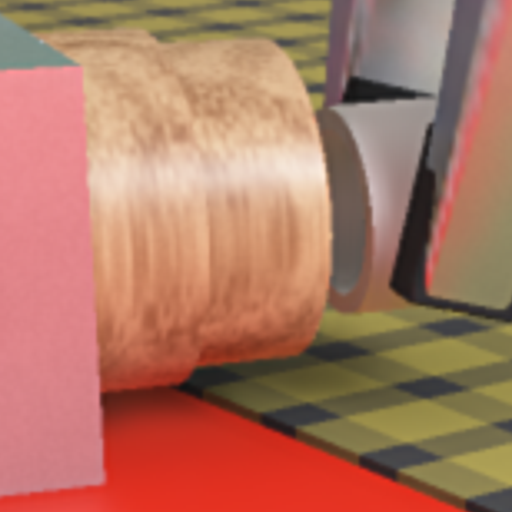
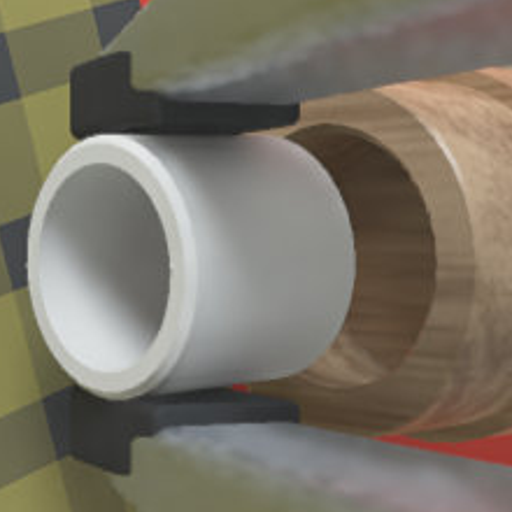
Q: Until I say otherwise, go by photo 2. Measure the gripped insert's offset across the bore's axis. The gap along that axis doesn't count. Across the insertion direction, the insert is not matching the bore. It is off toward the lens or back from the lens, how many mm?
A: Back from the lens, 2 mm.

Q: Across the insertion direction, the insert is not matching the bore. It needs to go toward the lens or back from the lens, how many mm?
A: Toward the lens, 2 mm.

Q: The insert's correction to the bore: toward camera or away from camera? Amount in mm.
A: Toward camera, 2 mm.

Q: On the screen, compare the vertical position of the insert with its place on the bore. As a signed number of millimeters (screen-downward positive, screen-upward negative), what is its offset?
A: -1 mm

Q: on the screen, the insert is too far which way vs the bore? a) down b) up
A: b

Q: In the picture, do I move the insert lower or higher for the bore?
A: Move it lower in the picture.
